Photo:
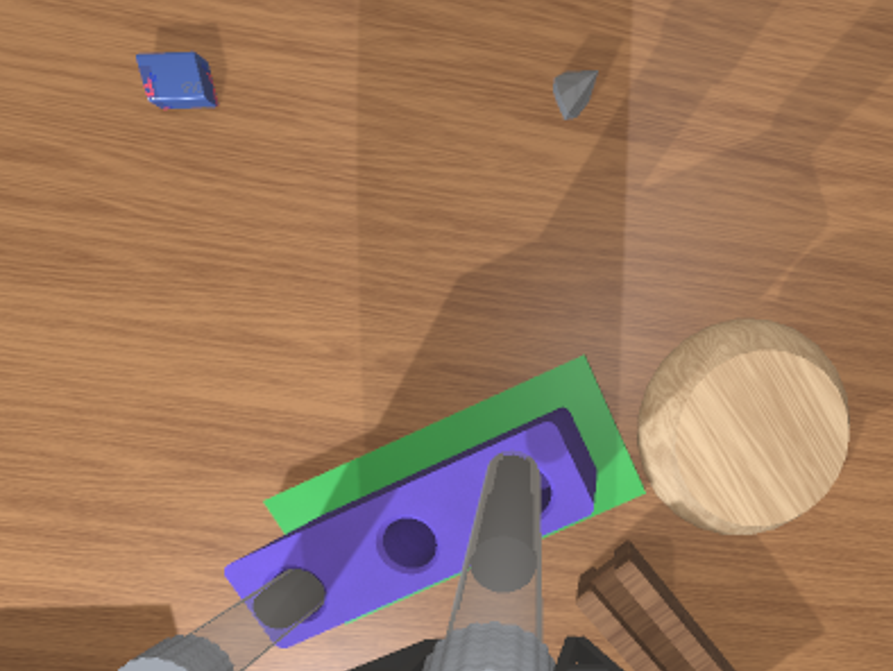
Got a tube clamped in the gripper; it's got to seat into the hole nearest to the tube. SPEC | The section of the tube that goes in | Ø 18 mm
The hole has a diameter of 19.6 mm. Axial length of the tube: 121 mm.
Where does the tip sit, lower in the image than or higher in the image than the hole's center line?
higher
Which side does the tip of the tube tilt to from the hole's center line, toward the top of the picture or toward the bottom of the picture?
up
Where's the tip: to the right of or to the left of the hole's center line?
left
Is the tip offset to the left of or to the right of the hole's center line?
left
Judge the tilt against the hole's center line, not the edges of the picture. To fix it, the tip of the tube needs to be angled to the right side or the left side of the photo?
It needs to be angled to the right side.
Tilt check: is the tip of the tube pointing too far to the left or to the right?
left
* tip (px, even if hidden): [513, 474]
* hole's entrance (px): [523, 493]
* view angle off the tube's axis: 19°
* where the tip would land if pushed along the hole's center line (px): [517, 470]
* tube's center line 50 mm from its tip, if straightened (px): [482, 511]
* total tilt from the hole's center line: 10°
